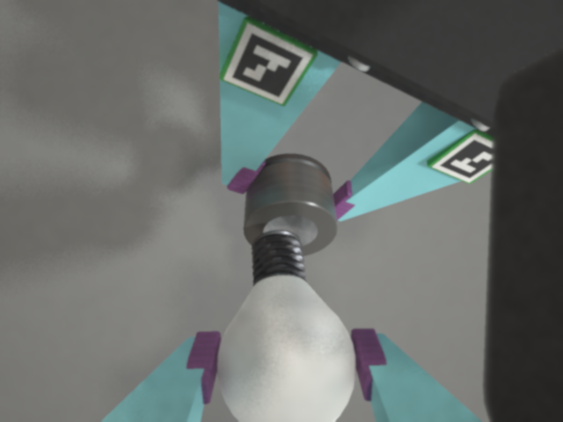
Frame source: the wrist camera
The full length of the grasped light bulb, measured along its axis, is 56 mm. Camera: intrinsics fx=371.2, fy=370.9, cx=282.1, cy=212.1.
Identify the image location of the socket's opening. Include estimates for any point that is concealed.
(290,232)
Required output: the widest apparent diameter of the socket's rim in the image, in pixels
54
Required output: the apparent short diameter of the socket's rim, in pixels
32
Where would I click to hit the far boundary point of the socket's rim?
(290,247)
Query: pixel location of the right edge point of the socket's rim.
(317,232)
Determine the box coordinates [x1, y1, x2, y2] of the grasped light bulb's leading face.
[253, 229, 299, 256]
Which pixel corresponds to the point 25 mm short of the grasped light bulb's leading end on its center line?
(282,314)
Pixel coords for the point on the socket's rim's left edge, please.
(263,233)
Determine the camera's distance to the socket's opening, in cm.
12.7 cm
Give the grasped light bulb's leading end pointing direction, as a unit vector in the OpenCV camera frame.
[-0.08, -0.77, 0.64]
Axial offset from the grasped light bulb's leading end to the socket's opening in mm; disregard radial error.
4.7 mm
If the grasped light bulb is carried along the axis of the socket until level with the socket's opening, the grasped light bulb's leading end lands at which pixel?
(276,232)
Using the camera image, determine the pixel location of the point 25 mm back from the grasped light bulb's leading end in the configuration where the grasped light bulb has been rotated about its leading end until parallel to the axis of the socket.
(276,314)
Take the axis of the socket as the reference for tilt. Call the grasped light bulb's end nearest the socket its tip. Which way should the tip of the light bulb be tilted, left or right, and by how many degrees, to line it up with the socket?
Right, 4 degrees
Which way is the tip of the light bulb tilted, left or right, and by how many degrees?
Left, 4 degrees
